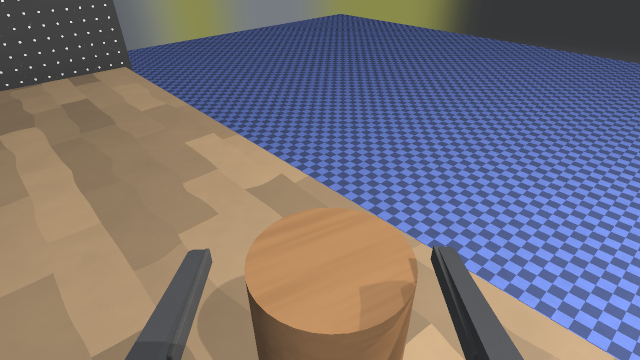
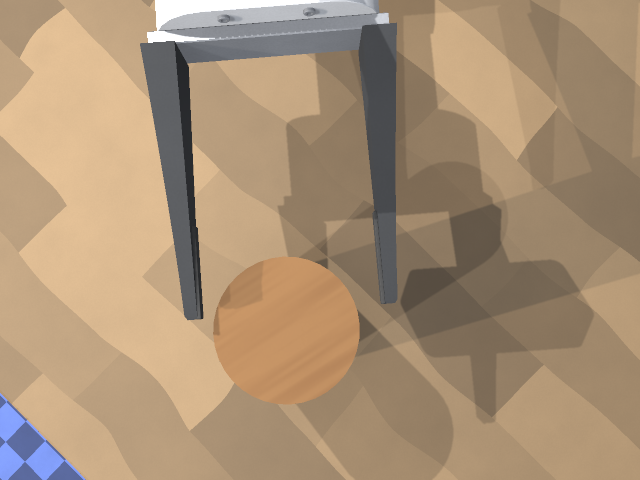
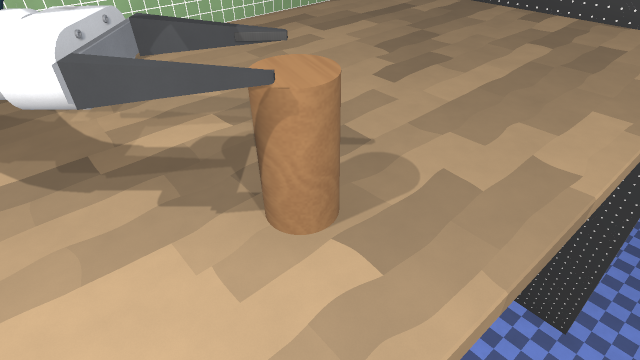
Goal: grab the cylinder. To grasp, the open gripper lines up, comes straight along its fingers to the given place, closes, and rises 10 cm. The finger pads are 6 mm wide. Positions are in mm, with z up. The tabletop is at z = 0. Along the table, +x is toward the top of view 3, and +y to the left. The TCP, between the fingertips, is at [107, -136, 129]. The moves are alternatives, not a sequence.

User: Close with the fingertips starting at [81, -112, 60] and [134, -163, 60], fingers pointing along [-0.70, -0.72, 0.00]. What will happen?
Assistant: It's held firmly, and lifts cleanly.

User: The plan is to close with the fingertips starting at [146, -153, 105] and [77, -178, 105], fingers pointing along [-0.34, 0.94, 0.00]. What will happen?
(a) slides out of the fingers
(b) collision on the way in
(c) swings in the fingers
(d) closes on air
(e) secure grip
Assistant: a

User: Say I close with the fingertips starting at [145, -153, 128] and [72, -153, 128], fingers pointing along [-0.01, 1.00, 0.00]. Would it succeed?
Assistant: No.

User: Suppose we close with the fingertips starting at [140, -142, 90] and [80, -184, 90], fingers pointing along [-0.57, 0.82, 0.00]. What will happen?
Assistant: It slips out as the fingers close.

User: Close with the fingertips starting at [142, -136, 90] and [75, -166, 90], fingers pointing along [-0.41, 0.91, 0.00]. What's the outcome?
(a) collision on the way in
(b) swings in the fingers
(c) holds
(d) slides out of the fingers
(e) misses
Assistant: c

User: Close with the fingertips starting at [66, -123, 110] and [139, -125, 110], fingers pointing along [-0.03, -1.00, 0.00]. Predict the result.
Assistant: It slips out as the fingers close.

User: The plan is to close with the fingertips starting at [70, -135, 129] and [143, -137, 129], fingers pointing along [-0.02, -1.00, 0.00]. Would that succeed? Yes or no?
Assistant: No

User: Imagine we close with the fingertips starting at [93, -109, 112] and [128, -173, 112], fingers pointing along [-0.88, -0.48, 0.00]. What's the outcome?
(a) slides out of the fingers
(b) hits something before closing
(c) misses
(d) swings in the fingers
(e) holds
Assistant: e

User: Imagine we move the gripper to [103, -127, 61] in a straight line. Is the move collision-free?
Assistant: Yes
